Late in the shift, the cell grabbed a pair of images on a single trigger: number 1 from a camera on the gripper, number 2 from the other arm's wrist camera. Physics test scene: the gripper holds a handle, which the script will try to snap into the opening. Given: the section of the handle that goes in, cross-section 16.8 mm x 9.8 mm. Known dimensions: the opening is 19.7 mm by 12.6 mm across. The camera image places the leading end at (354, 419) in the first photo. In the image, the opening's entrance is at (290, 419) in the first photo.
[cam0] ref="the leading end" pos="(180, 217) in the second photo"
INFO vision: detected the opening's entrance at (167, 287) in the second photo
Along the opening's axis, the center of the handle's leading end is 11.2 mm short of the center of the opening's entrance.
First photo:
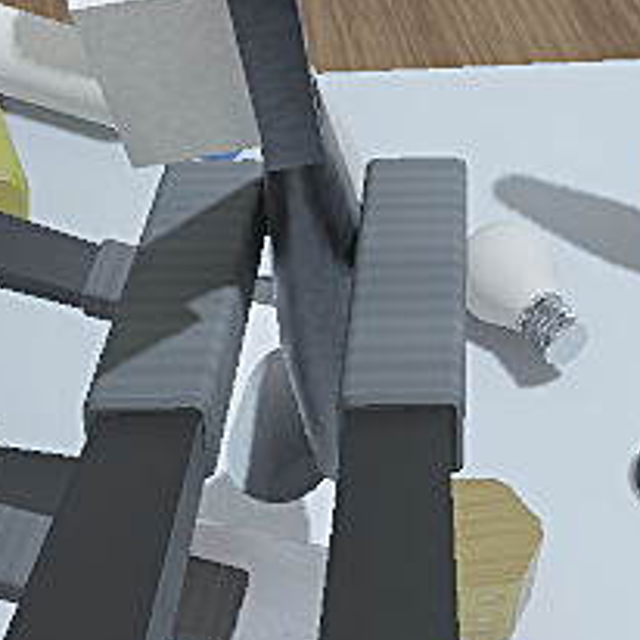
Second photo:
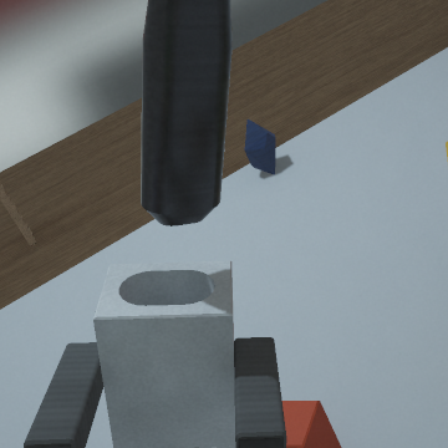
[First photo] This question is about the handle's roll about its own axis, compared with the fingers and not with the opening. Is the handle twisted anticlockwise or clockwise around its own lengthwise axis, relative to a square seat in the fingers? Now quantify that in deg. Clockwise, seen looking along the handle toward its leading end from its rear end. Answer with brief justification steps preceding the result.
Across its leading end, its midline runs from (328, 424) to (381, 414)
Square in the fingers, that would run from (327, 419) to (381, 419)
So it's rolled about 11° anticlockwise
Answer: anticlockwise, 11°
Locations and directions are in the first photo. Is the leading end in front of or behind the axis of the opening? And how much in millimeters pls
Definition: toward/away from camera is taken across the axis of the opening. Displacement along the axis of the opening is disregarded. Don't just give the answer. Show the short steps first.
The first photo: leading end at (354, 419), opening at (290, 419)
The second photo: leading end at (180, 217), opening at (167, 287)
Let g be the gap along the axis, d the offset away from the first photo's camera, and s the offset to the right in the first photo
s ≈ 7.1 mm
In the first photo it looks -1.5 mm out along the axis: 0.4 g + 0.92 d - 0.04 s = -1.5
In the second photo it looks 14.1 mm out along the axis: 0.83 g - 0.15 d + 0.54 s = 14.1
Solving: g = 11.2 mm, d = -6.2 mm
Answer: in front, 6.2 mm
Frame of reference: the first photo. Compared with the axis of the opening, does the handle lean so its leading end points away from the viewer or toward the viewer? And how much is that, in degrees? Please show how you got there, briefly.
If it were straight, the handle would be seen about 23° from end-on
It's seen about 18° from end-on
Its rear end leans 23 - 18 = 5° toward the viewer, so its leading end points away from the viewer
Answer: away, 5°
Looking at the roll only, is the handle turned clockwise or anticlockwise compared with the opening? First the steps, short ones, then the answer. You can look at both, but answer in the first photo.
Across its leading end, its midline runs from (328, 424) to (381, 414)
Matched to the opening, that would run from (328, 414) to (380, 425)
So it's rolled about 24° anticlockwise
Answer: anticlockwise
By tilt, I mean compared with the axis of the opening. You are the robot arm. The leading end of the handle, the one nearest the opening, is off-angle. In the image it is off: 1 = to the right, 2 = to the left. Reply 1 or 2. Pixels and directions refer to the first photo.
1
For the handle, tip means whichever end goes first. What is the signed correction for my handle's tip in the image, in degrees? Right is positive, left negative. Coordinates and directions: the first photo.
-2°
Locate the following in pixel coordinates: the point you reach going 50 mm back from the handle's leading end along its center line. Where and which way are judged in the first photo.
(315, 233)
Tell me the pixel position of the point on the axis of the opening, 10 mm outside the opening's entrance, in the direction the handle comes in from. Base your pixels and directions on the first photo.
(284, 383)
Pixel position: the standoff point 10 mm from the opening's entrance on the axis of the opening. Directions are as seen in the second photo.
(163, 245)
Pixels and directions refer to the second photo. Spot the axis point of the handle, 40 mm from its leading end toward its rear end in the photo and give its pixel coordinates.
(189, 23)
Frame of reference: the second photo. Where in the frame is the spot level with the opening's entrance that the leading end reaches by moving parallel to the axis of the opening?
(183, 263)
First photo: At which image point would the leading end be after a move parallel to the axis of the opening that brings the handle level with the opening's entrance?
(358, 459)
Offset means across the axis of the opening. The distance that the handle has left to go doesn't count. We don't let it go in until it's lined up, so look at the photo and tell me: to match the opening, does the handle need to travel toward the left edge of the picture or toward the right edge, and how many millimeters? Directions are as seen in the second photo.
Toward the left edge, 3.9 mm
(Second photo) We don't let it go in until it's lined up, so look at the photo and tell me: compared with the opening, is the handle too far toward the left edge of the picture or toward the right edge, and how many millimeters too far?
Toward the right edge, 3.9 mm
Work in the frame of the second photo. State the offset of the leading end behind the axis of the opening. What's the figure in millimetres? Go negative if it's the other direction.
8.6
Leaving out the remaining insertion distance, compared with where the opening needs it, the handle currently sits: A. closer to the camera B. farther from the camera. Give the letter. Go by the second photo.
B
